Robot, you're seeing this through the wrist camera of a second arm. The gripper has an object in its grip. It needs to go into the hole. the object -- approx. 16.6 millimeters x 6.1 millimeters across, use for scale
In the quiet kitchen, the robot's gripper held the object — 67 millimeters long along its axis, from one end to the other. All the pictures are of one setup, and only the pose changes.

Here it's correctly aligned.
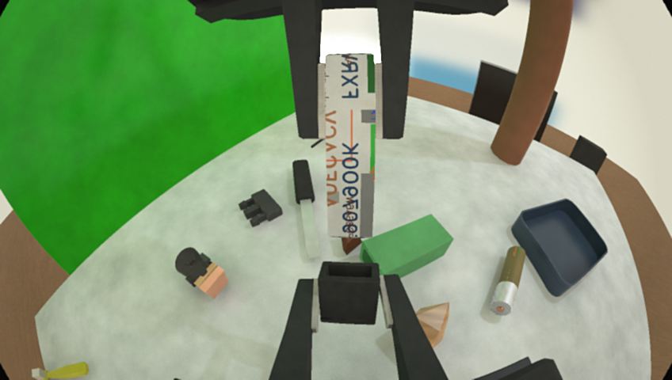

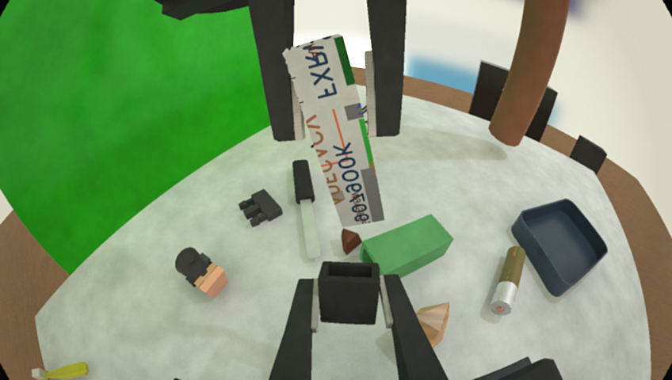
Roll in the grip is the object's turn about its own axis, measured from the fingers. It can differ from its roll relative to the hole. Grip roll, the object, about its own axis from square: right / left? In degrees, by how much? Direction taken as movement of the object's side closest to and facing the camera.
Right, 2°

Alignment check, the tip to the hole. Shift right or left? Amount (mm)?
Left, 5.0 mm

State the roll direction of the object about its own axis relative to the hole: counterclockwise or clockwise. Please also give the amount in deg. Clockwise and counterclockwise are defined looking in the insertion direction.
Counterclockwise, 1°

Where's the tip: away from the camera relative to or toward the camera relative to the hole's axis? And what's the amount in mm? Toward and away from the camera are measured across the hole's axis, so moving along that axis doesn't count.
Away, 4.6 mm

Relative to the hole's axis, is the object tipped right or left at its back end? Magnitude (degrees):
Left, 12°

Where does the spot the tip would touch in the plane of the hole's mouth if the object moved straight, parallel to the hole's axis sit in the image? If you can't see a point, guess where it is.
(361,265)

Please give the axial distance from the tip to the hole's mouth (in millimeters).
21.3 mm

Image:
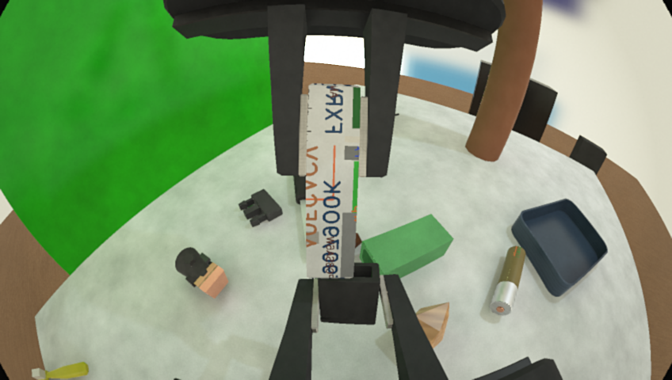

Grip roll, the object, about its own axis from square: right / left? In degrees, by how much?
0°

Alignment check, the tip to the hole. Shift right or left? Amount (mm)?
Right, 7.8 mm

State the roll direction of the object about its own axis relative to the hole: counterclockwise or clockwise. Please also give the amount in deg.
Counterclockwise, 10°

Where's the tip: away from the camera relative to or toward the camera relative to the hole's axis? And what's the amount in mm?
Toward, 10.3 mm

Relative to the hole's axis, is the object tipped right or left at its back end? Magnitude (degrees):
Right, 2°

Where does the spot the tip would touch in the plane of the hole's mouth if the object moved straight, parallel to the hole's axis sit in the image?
(330,286)

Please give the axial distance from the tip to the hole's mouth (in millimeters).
5.1 mm

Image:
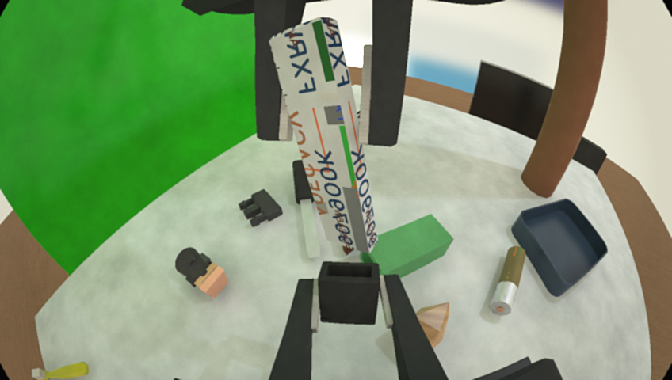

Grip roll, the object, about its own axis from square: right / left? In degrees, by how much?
Left, 19°

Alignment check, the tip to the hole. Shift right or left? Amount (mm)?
Left, 0.8 mm

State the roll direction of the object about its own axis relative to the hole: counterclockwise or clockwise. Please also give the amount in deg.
Clockwise, 29°

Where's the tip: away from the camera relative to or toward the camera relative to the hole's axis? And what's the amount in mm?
Toward, 10.7 mm

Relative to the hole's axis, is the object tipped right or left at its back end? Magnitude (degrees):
Left, 10°

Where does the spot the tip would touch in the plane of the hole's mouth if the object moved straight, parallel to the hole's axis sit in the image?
(351,286)

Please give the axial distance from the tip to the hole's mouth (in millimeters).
19.1 mm

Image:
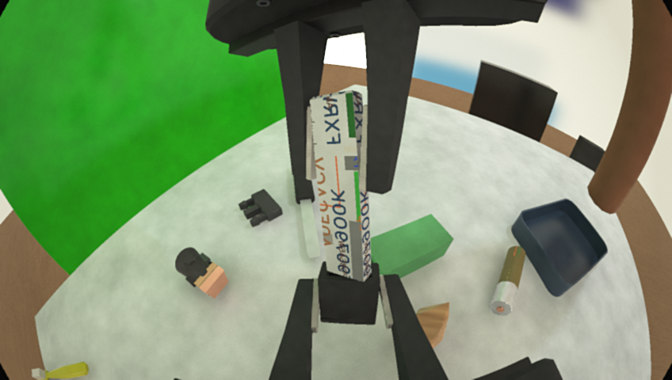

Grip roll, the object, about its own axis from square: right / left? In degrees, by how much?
0°

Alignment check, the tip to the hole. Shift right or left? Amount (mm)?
Right, 0.3 mm

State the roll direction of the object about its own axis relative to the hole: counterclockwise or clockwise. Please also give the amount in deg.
Clockwise, 28°

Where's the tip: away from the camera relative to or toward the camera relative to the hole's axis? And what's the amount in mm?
Toward, 4.8 mm

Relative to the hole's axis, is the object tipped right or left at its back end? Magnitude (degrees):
Left, 4°

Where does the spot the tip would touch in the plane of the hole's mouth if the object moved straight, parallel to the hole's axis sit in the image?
(348,277)

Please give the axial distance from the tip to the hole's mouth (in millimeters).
1.8 mm

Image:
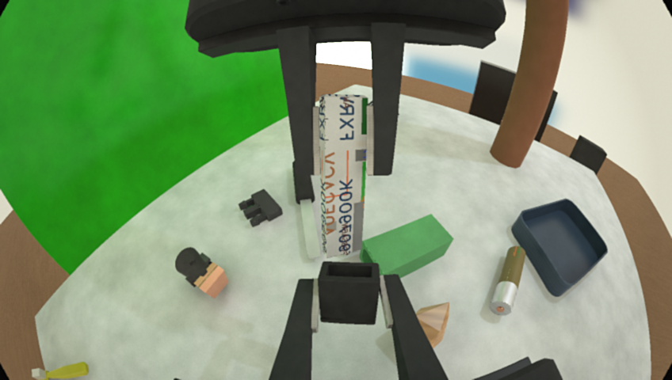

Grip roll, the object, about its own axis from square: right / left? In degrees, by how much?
Right, 27°

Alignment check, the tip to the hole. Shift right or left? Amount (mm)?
Right, 3.5 mm

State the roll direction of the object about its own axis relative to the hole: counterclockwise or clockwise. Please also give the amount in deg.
Counterclockwise, 28°

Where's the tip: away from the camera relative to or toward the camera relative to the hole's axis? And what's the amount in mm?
Away, 11.0 mm

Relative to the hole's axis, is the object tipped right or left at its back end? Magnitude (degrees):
Right, 1°

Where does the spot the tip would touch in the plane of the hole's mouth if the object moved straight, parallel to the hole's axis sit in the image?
(341,257)

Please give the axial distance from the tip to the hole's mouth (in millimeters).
2.9 mm
